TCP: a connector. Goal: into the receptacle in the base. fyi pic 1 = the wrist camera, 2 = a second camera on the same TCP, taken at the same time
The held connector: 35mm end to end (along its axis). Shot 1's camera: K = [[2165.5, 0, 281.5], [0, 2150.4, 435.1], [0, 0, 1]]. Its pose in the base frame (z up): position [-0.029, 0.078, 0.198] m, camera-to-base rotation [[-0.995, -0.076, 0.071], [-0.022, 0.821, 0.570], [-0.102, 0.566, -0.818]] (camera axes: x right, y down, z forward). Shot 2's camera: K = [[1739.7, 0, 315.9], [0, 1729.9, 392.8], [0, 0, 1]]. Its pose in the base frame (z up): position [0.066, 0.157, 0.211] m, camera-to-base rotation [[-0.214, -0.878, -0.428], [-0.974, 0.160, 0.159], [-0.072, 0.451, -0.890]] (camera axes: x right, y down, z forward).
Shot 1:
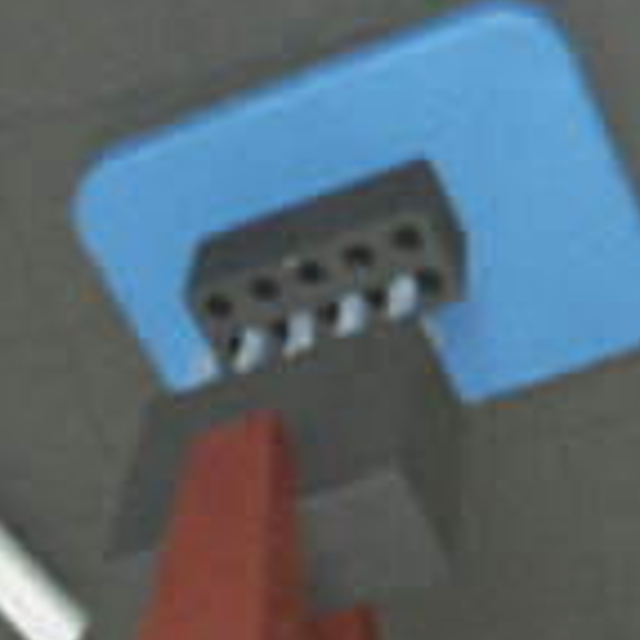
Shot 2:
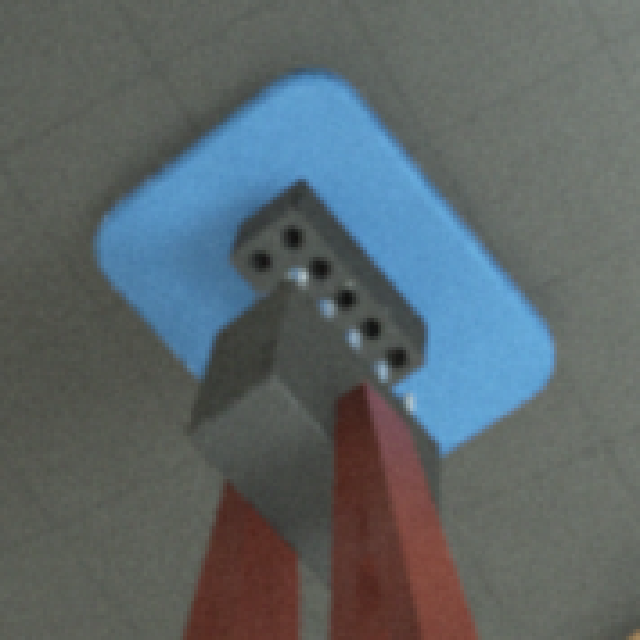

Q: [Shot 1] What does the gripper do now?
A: Move the connector 2 mm to the far side. Then slide it straight in.

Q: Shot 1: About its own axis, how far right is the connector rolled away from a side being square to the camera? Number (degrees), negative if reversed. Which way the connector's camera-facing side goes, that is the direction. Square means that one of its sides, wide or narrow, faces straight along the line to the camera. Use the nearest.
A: -33.2
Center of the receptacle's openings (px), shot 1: (322, 296)
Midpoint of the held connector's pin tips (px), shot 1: (315, 344)
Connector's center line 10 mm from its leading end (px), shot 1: (305, 403)
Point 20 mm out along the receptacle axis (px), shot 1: (302, 409)
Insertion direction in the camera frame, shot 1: [0.10, -0.57, 0.82]
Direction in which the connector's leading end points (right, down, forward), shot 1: [0.10, -0.57, 0.82]
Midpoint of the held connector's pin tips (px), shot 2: (334, 350)
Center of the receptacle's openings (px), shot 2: (328, 311)
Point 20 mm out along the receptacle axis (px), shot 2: (316, 383)
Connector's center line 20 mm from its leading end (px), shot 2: (323, 430)
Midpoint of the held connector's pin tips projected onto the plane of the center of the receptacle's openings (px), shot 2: (340, 311)
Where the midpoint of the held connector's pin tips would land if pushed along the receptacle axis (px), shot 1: (325, 283)
